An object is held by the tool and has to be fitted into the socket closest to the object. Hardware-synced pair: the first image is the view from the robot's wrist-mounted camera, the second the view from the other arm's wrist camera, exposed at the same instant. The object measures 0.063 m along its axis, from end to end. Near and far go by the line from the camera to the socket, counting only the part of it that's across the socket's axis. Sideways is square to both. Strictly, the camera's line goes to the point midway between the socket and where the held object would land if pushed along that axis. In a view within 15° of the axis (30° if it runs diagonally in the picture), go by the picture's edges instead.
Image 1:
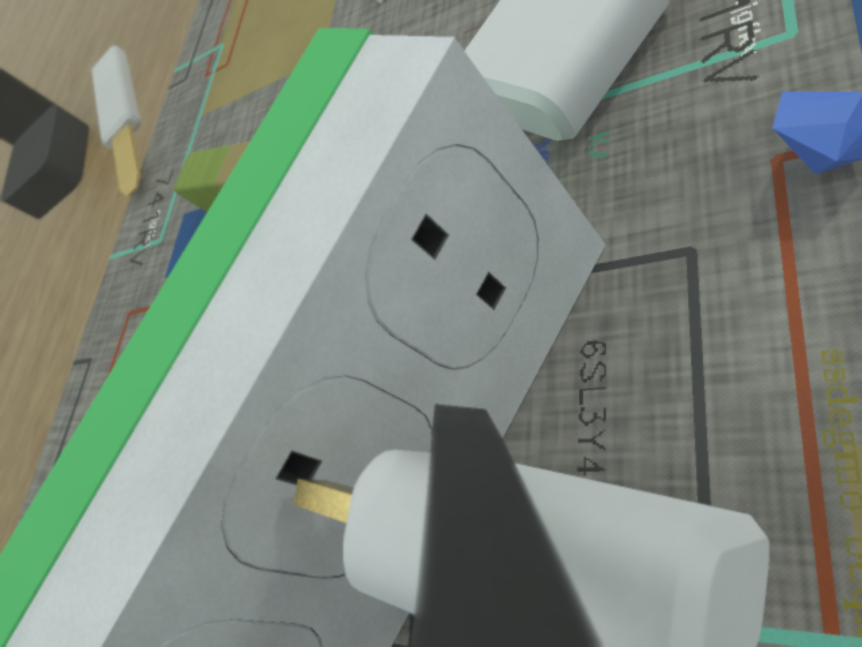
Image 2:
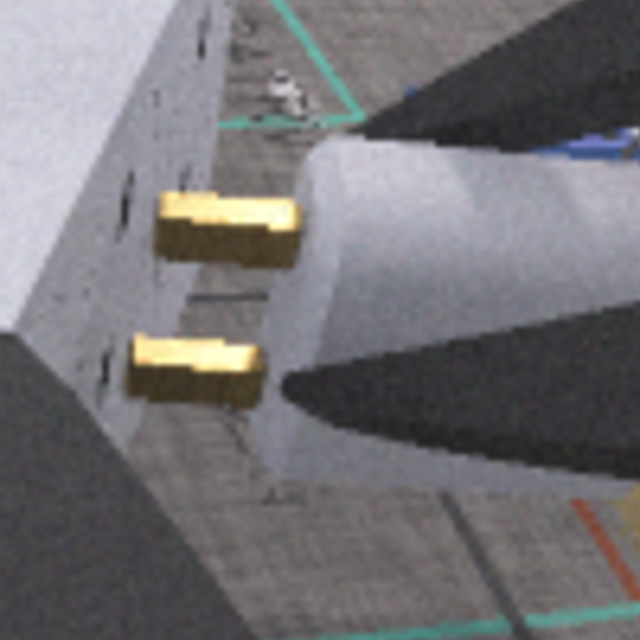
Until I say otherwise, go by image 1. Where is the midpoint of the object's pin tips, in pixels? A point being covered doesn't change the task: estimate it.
(352,491)
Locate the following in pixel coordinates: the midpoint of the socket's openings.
(342,483)
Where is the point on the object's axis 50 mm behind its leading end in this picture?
(634,575)
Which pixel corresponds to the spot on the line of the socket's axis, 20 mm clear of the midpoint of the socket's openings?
(417,542)
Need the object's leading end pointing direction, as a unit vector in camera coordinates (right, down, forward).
[-0.80, -0.07, 0.59]
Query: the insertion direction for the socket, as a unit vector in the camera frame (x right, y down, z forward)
[-0.68, -0.31, 0.66]
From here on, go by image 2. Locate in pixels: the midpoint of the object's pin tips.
(139,299)
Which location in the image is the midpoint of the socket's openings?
(115,292)
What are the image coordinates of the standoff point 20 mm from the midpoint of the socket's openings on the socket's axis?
(290,329)
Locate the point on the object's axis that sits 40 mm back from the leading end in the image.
(484,327)
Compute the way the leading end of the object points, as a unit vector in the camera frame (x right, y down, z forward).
[-1.00, -0.08, 0.03]
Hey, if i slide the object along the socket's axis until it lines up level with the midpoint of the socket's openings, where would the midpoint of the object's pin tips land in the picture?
(115,293)
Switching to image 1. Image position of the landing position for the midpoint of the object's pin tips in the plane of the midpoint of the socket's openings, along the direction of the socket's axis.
(342,483)
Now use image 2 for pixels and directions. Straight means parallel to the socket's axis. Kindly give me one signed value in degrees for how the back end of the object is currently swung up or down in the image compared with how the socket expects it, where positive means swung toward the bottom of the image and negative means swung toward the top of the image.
-7°
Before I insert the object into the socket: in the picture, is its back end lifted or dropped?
Lifted
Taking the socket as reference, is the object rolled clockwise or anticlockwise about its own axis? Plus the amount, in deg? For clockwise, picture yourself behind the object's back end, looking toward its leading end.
Anticlockwise, 10°
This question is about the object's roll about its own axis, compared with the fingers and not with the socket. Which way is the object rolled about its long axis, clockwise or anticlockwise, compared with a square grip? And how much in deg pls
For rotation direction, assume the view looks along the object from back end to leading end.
Clockwise, 24°
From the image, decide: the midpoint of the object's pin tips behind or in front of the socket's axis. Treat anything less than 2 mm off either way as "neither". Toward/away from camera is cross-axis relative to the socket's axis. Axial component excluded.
neither
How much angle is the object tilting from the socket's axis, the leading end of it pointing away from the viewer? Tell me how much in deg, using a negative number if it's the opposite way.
-14
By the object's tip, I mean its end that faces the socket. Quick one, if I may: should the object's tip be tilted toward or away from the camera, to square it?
Away
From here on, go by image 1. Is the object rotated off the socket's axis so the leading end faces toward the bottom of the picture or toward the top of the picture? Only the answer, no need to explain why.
Down
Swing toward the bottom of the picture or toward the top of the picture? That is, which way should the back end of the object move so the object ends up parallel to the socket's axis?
Down
